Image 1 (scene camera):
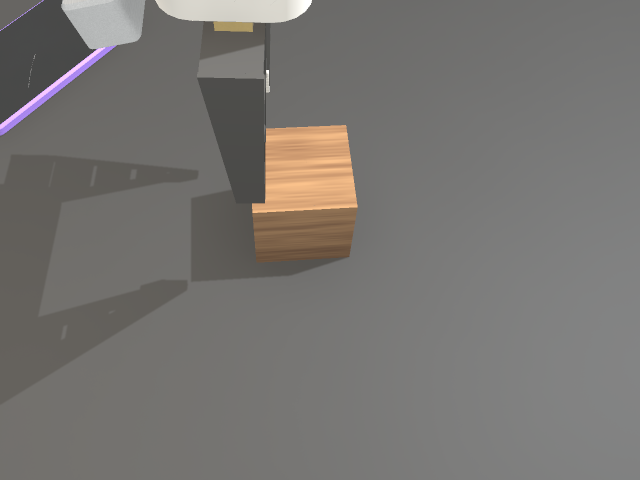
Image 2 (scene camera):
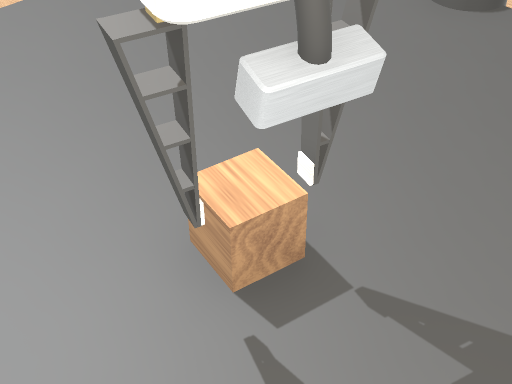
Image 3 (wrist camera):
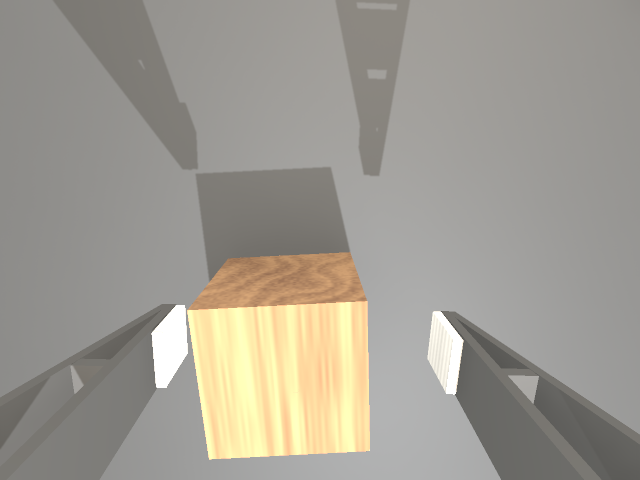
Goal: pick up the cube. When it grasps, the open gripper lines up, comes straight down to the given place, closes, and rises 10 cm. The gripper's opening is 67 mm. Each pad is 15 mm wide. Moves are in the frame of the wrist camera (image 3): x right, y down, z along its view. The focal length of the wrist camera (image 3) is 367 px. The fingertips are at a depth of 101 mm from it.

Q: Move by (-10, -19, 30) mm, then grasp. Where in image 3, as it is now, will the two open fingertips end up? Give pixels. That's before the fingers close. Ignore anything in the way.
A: (190, 254) and (377, 259)

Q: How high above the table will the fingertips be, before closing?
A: 34 mm

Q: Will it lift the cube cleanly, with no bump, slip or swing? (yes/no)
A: no

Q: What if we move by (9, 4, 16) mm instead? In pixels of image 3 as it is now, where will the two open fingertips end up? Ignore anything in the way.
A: (234, 329) and (443, 334)

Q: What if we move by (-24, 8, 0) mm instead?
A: (100, 356) and (344, 362)
